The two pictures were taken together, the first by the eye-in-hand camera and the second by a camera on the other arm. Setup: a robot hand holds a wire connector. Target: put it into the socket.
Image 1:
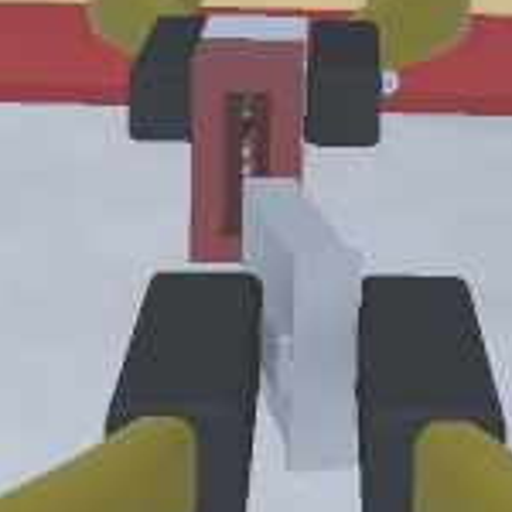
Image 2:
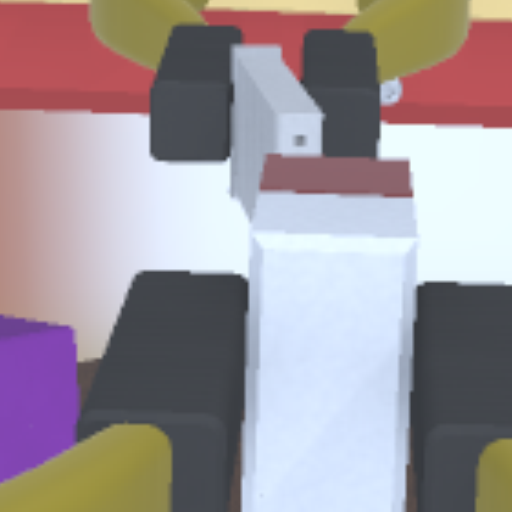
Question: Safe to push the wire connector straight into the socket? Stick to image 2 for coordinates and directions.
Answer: Not yet. Swing the wire connector's rear end 13 deg right and 2 deg to the far side, pivoting on its tip. Shift the wire connector 3.7 mm right. Then guide it straight in.
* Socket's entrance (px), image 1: (245, 165)
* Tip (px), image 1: (266, 259)
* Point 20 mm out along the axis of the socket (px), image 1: (231, 228)
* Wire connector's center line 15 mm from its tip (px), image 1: (298, 316)
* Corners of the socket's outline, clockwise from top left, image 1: (220, 91), (271, 92), (268, 237), (219, 236)
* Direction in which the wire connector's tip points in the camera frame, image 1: [-0.23, -0.18, 0.96]
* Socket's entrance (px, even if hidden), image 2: (332, 287)
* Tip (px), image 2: (297, 190)
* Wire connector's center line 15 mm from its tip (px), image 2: (271, 147)
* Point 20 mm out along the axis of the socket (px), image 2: (334, 221)
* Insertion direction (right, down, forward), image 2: [0.01, 0.19, -0.98]
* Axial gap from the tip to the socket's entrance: 29.2 mm
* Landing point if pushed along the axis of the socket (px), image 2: (286, 281)
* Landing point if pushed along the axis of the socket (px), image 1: (280, 163)

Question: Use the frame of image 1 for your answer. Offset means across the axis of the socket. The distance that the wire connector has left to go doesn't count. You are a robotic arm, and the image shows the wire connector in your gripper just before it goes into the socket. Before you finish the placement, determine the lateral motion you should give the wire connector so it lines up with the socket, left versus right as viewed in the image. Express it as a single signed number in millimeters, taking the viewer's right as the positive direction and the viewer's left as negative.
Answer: -3.6 mm

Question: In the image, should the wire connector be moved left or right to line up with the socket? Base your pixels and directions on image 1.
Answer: Left
